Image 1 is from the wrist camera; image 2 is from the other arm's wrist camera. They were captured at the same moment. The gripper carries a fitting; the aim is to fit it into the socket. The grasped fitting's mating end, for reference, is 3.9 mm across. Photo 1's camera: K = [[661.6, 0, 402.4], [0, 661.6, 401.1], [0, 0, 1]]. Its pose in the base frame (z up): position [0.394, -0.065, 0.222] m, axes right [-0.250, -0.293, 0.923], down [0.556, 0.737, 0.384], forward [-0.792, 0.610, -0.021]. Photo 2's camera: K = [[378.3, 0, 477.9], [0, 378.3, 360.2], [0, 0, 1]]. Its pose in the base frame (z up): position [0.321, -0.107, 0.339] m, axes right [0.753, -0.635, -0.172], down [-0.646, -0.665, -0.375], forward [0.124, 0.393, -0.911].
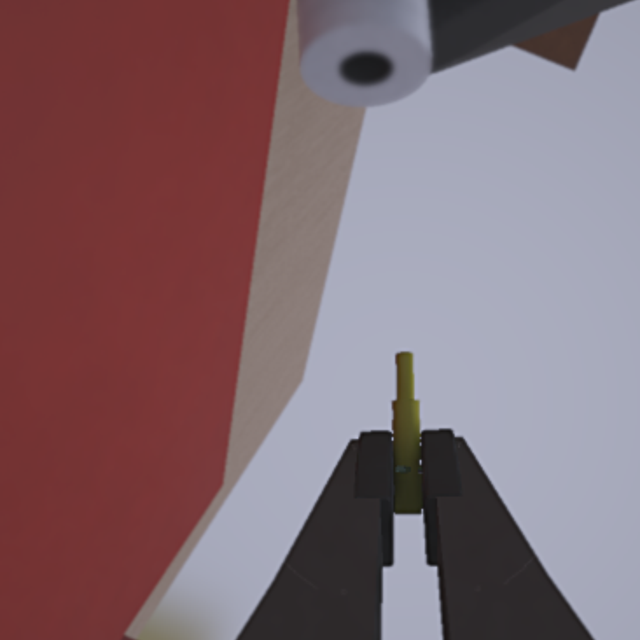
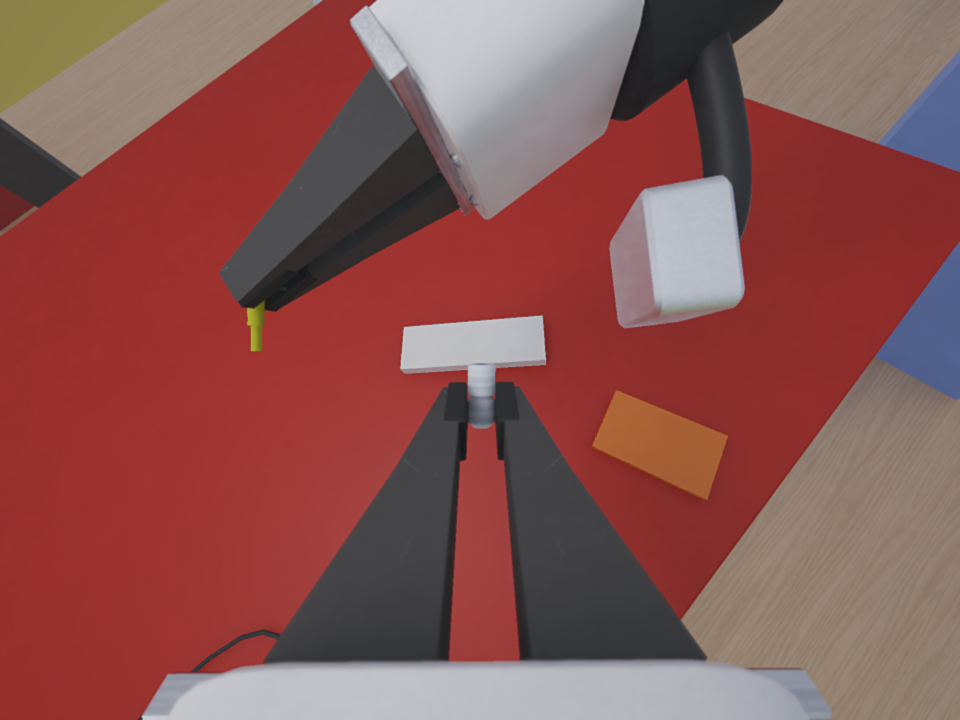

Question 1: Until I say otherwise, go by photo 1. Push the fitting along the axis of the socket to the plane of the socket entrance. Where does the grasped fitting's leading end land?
(403, 336)

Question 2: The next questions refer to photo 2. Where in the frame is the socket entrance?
(481, 364)

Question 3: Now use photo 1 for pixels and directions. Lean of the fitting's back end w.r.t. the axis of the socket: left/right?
left

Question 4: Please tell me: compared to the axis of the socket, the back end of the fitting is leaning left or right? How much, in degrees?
3 deg left

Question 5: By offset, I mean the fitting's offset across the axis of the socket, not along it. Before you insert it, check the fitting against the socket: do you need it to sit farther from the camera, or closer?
Closer

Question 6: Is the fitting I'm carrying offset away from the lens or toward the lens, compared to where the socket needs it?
It's offset away from the lens.

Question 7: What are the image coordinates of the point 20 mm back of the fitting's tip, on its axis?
(406, 445)

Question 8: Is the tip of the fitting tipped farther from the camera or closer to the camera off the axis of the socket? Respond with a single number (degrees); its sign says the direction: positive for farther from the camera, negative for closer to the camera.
0

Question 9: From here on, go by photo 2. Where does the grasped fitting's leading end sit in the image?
(256, 351)

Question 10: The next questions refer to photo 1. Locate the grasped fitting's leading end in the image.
(404, 353)

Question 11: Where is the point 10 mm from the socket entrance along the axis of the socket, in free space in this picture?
(374, 188)

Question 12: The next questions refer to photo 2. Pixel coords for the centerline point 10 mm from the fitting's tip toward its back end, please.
(256, 326)

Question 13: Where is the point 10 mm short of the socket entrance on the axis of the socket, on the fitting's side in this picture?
(481, 337)

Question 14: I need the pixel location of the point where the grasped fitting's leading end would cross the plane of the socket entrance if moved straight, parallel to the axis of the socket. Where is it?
(256, 360)

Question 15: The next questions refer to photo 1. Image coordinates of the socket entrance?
(366, 69)

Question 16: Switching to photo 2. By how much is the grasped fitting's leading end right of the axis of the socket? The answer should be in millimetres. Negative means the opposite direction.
-84.6

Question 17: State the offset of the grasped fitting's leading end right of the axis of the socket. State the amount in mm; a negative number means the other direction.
-84.6
